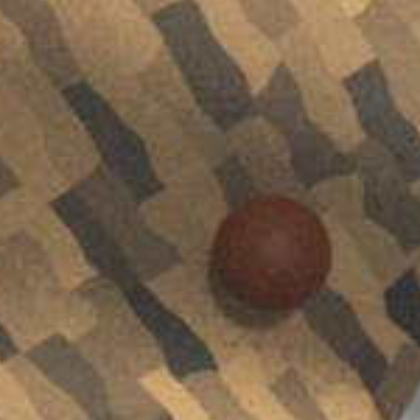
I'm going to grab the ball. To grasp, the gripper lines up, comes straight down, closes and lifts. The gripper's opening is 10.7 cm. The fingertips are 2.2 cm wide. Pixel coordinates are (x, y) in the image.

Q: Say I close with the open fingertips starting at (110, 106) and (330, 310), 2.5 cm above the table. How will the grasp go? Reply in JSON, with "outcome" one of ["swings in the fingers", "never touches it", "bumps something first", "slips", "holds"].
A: {"outcome": "holds"}
